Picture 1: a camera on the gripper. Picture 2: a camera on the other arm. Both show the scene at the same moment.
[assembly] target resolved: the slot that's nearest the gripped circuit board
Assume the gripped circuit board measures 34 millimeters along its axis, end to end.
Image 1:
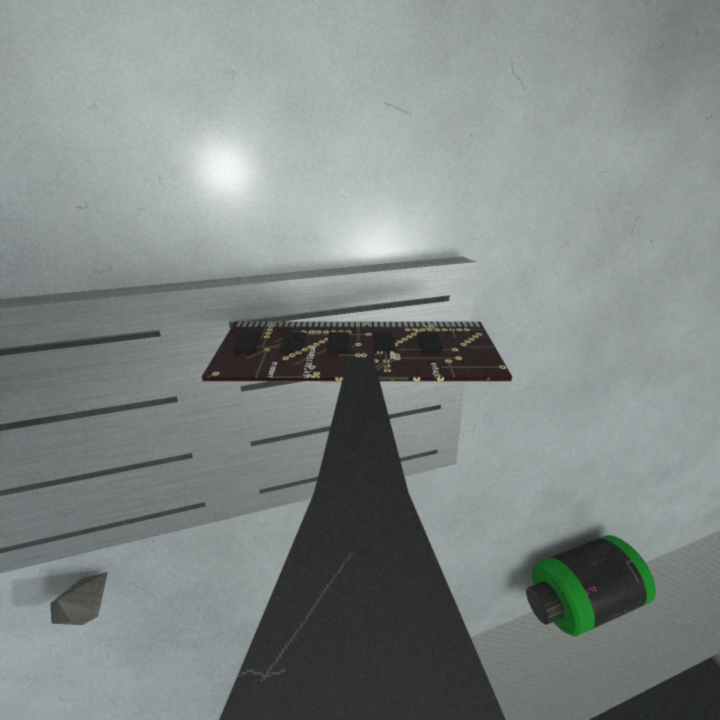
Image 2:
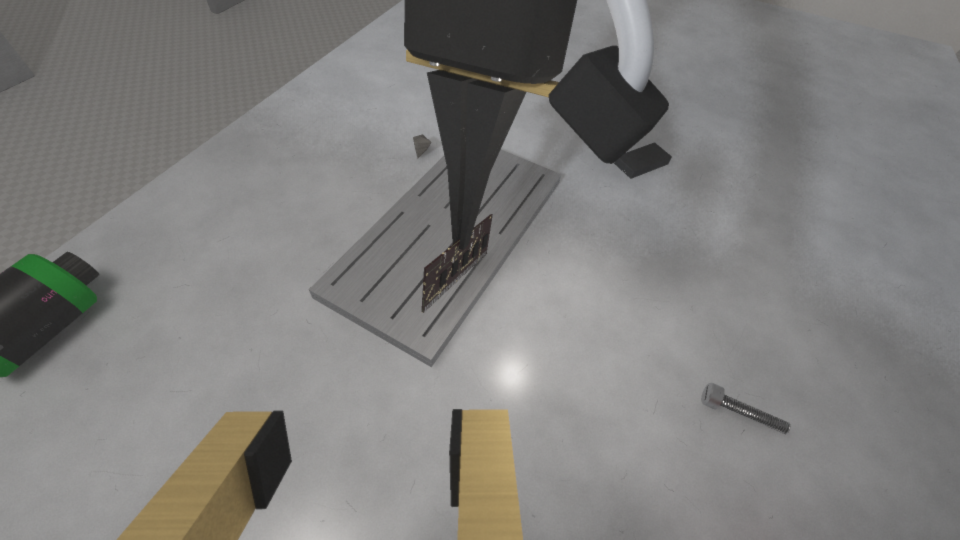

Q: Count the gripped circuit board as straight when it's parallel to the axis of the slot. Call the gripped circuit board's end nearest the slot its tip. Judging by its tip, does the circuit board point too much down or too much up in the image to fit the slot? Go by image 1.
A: up

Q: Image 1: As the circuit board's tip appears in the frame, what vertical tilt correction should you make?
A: Tip tilted down

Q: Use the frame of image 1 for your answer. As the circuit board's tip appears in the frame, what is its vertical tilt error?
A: Tip tilted up

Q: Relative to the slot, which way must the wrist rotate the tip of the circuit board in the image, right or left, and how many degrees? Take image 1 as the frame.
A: Left, 17 degrees

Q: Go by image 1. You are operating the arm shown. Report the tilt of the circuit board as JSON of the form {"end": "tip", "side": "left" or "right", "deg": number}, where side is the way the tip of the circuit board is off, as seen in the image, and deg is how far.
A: {"end": "tip", "side": "right", "deg": 17}

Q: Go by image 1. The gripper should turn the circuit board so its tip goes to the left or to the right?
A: So the tip goes to the left.
